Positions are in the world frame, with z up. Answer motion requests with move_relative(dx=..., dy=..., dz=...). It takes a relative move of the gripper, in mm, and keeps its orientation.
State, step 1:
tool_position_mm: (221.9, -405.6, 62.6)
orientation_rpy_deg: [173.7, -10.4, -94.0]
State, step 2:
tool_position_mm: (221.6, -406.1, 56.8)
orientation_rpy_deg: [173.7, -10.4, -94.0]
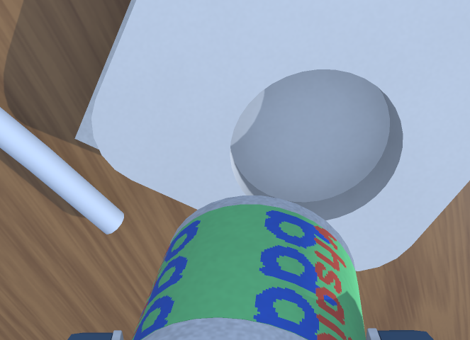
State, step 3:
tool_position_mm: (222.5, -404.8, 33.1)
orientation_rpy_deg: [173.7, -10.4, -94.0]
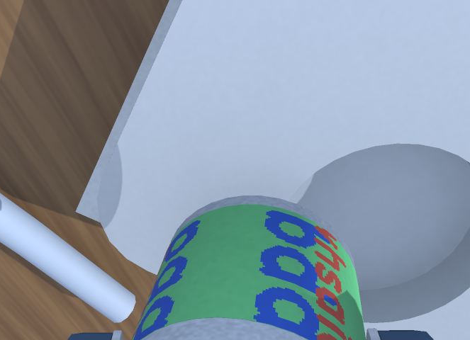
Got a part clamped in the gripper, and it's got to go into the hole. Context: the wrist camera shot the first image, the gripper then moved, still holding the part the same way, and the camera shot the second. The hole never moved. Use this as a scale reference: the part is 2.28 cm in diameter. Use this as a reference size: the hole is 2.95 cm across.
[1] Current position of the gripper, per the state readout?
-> (222.5, -404.8, 33.1)
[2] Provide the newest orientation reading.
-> [173.7, -10.4, -94.0]
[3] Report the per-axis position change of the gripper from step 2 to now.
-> (0.9, 1.3, -23.7)
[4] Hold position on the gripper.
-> move_relative(dx=0.0, dy=0.0, dz=0.0)
